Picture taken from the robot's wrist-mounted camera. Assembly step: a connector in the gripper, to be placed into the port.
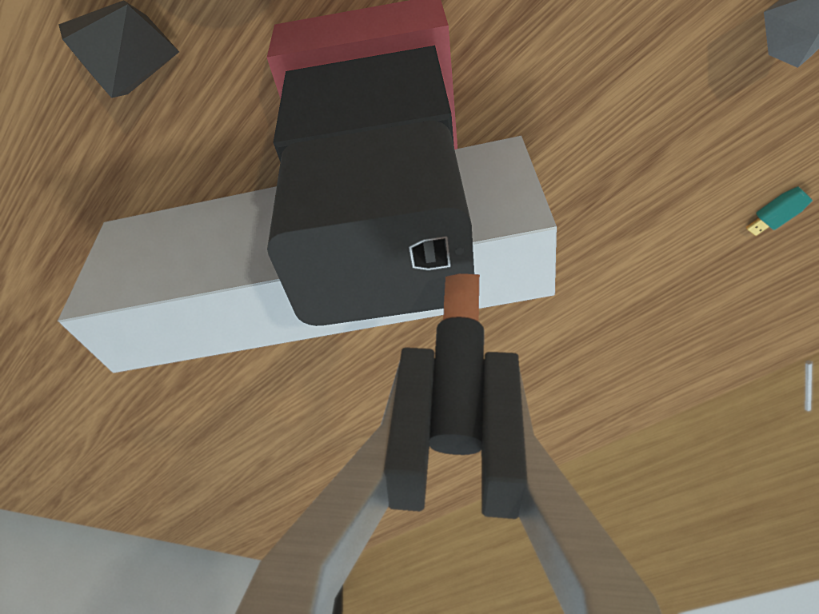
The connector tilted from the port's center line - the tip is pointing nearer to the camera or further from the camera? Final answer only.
Nearer
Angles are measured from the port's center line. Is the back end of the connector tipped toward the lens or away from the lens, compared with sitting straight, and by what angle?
Away from the lens, 9°
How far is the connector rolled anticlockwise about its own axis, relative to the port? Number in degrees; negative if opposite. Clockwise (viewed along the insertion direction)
-5
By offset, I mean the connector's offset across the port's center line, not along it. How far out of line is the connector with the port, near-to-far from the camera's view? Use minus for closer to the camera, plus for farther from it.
+3.8 mm
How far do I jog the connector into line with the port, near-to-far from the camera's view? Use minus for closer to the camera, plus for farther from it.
-3.8 mm
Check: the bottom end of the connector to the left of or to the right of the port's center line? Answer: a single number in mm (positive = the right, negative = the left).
+6.0
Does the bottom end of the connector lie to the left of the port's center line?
No
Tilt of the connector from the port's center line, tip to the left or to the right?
Right
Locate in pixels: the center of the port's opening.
(429, 254)
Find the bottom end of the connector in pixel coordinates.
(462, 283)
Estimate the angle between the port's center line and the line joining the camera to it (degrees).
43°
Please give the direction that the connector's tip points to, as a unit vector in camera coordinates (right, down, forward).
[0.09, -0.86, 0.51]
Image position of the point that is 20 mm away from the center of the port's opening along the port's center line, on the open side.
(439, 321)
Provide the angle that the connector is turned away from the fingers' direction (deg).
17°
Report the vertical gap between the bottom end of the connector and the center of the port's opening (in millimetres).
6.9 mm
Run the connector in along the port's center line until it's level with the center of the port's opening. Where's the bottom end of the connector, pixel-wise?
(458, 262)
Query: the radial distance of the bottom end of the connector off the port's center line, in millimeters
7.1 mm
